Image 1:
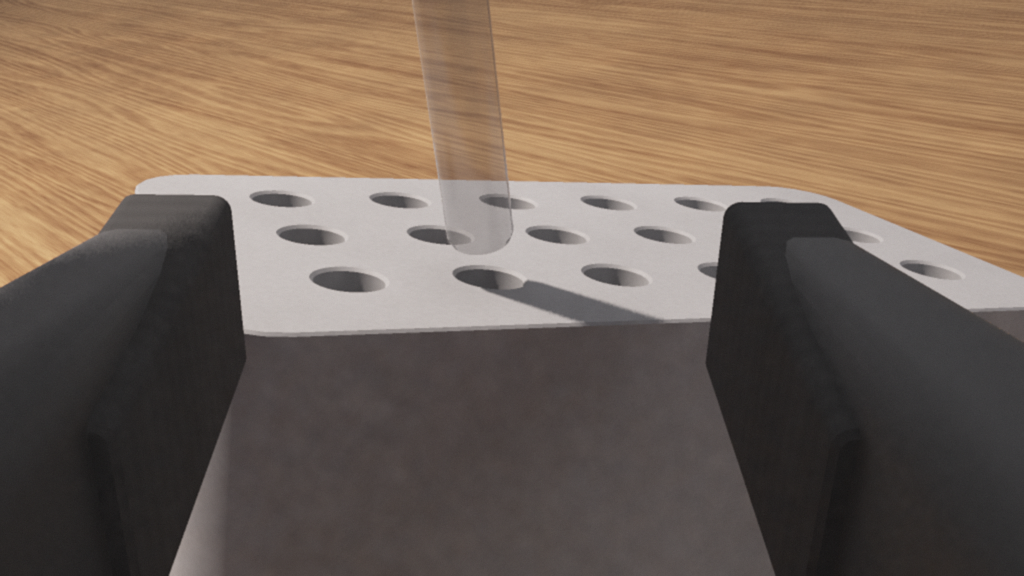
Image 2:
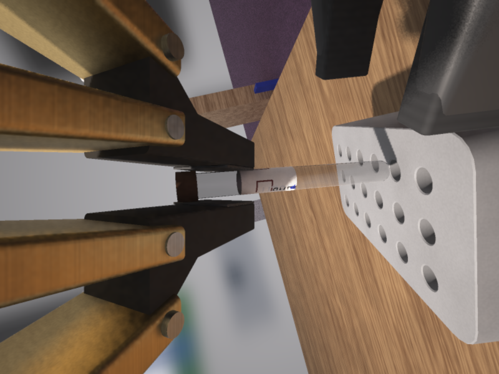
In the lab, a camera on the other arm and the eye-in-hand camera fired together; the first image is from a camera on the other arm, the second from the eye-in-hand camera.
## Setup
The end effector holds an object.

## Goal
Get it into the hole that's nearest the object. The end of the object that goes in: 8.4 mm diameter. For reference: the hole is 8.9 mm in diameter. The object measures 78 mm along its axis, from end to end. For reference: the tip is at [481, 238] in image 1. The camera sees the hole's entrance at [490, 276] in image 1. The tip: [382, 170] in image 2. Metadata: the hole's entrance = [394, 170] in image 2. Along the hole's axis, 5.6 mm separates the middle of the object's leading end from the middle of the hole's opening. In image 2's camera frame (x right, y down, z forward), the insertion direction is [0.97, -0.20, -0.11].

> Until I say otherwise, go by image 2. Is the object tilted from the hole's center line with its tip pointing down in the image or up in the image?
down
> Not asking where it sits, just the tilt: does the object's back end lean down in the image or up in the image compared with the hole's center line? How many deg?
6° up
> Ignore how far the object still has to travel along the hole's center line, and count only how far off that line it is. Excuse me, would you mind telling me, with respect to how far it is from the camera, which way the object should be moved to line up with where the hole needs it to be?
Farther from the camera
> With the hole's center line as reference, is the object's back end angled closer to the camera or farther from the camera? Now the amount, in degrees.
20° closer
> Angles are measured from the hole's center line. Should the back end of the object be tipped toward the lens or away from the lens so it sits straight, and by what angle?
Away from the lens, 20°
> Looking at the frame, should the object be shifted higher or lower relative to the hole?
Lower
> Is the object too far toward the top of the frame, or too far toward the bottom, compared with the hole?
Too far toward the top
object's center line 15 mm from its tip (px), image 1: [467, 130]
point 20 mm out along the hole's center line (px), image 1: [508, 122]
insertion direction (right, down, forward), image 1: [-0.12, 0.94, 0.32]
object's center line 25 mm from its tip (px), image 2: [325, 175]
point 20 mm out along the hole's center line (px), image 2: [343, 180]
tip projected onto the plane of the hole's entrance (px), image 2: [397, 167]
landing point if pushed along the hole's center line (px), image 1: [476, 281]
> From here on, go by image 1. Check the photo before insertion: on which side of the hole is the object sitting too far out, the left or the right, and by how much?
The left, 1.7 mm
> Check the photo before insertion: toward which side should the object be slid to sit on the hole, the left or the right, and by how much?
The right, 1.7 mm
